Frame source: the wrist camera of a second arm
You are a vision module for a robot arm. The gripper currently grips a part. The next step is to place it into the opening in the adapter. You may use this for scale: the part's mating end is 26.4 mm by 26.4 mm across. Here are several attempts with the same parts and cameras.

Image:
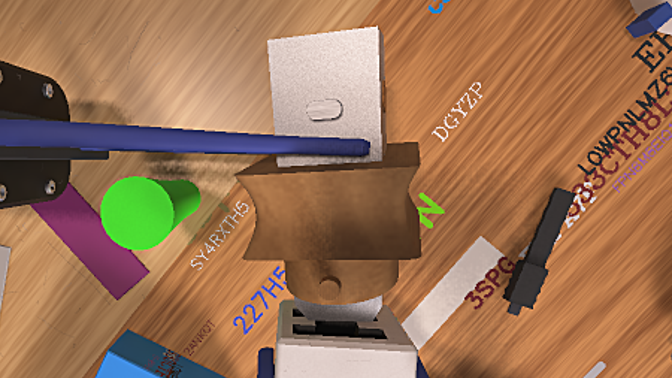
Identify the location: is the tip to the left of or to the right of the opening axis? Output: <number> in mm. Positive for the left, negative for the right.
-2.1
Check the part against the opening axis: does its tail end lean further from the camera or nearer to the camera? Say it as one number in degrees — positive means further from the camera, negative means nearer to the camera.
-8
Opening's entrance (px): (336, 322)
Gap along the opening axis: 4.8 mm

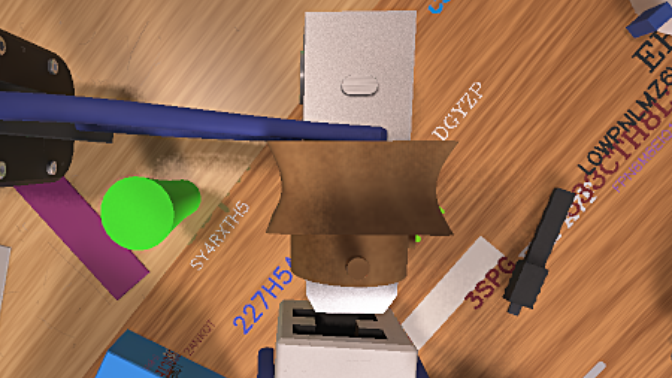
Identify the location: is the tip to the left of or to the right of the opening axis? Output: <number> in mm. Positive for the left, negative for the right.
-2.8
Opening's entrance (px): (336, 322)
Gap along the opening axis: 8.0 mm

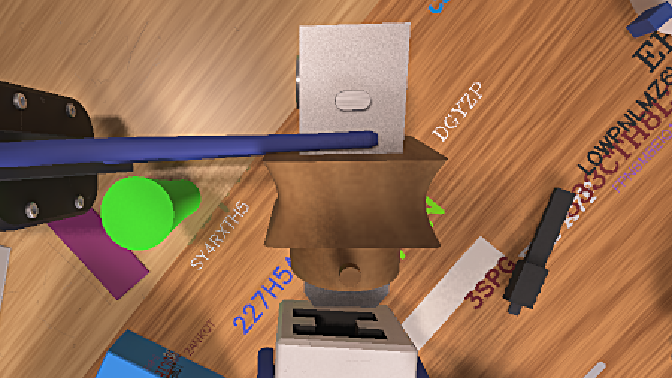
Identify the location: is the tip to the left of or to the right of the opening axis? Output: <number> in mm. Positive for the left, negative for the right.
-1.6
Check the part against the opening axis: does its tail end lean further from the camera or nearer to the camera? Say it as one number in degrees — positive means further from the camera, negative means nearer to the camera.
-9
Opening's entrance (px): (336, 322)
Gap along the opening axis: 8.0 mm

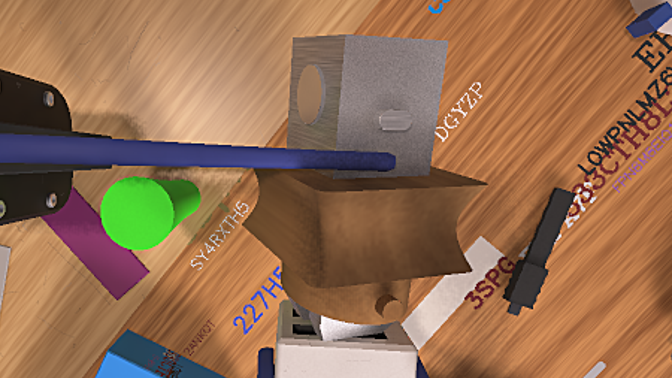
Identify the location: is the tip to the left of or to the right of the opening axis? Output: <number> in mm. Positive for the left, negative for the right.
-0.6
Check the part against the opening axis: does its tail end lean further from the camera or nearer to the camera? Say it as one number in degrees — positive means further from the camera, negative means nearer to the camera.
-9
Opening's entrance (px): (336, 322)
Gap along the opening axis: 2.3 mm

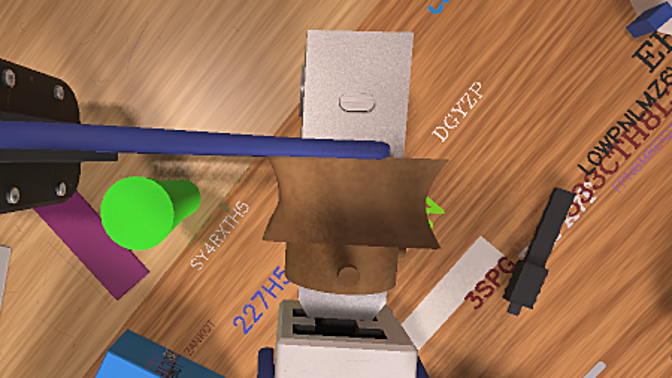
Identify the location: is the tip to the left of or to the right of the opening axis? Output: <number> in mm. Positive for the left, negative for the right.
0.0
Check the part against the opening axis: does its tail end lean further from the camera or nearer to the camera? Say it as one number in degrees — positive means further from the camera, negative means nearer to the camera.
0
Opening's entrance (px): (336, 322)
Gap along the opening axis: 4.3 mm

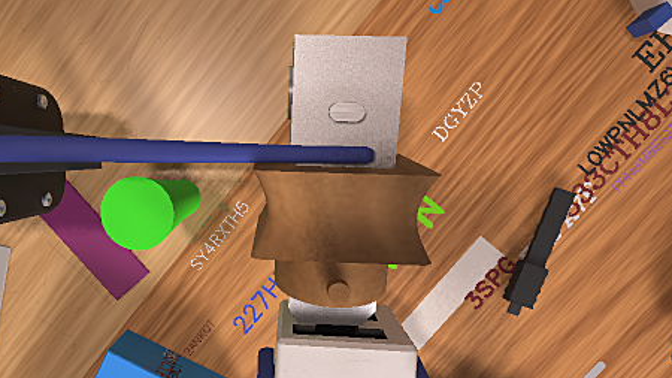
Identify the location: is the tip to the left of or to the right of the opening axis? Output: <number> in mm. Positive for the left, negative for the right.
+3.1
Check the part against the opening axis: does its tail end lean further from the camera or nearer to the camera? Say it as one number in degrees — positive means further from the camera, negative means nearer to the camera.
-6
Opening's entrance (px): (336, 322)
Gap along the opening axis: 3.3 mm

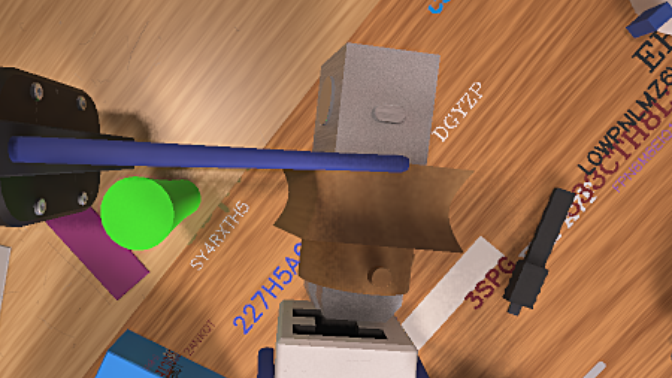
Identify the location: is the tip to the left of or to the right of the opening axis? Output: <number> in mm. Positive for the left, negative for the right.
-3.5
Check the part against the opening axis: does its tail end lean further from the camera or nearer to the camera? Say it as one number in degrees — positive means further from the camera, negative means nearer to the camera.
+4
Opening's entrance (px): (336, 322)
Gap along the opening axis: 1.7 mm

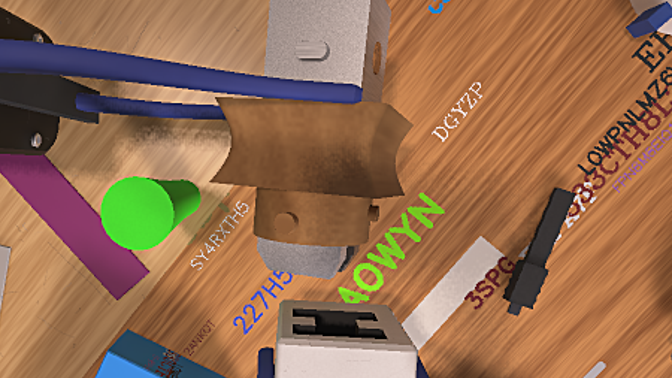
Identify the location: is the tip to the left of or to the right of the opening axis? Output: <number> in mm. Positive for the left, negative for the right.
+10.2
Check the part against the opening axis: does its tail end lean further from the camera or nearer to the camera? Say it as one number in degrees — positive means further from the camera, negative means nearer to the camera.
+1
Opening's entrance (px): (336, 322)
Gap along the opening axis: 17.5 mm
